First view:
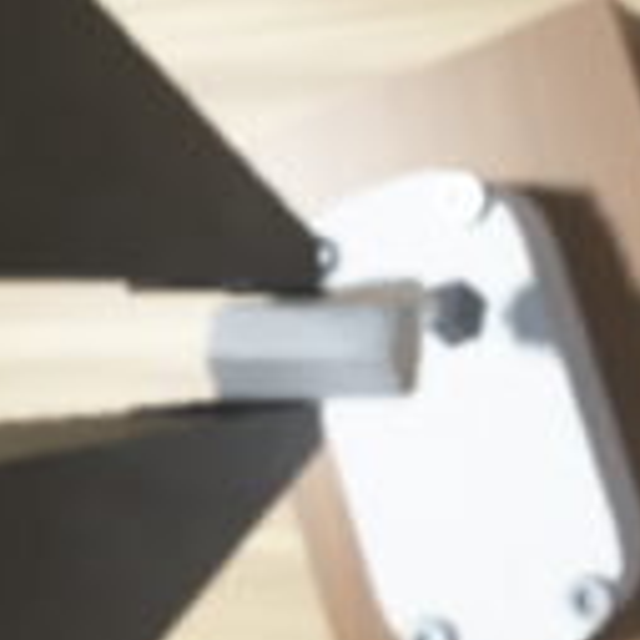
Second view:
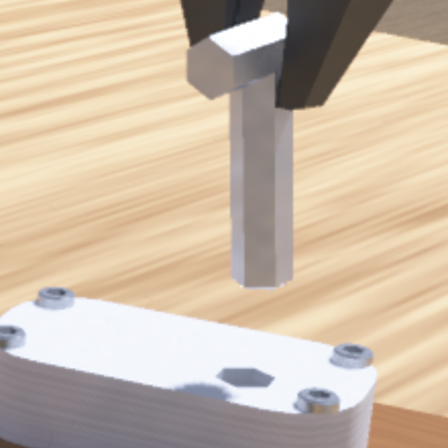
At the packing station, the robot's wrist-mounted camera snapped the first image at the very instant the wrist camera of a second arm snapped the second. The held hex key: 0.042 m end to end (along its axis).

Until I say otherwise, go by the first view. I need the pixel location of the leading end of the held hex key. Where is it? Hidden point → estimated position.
(402, 308)

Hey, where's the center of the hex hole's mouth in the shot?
(455, 312)

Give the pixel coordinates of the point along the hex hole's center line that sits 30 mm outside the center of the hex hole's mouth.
(356, 319)

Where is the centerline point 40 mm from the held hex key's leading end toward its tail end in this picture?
(262, 353)

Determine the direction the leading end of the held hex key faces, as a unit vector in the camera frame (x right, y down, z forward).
[0.27, -0.11, 0.96]

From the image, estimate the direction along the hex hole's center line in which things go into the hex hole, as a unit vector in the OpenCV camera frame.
[0.35, -0.03, 0.94]

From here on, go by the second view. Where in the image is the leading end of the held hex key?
(262, 281)

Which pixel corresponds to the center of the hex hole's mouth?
(245, 377)

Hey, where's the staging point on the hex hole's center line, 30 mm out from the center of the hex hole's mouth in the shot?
(265, 200)

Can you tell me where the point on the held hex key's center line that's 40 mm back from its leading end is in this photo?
(260, 33)

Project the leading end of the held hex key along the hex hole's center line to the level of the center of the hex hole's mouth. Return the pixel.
(250, 378)

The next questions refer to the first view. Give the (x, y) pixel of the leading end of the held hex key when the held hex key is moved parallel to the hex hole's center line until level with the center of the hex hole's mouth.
(452, 306)

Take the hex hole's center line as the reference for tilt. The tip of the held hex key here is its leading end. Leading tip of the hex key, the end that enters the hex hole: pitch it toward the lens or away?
Toward the lens

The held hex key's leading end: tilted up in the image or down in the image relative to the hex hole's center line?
up

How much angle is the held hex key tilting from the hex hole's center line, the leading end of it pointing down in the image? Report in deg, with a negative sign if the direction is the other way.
-5

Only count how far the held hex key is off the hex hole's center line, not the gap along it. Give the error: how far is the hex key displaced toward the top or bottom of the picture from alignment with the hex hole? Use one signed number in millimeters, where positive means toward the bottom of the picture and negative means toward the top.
-0.9 mm

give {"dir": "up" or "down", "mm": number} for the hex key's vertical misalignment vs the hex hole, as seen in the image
{"dir": "up", "mm": 0.9}

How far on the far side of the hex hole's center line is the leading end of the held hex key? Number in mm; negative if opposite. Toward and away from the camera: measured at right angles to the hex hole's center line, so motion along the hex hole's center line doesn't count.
0.3

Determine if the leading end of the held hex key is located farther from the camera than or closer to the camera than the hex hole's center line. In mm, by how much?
farther, 0.3 mm

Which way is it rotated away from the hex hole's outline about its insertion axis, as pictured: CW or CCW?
CW

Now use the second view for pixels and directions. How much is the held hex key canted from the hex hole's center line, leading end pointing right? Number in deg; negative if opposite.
6

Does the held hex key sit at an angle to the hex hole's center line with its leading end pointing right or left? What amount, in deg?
right, 6°
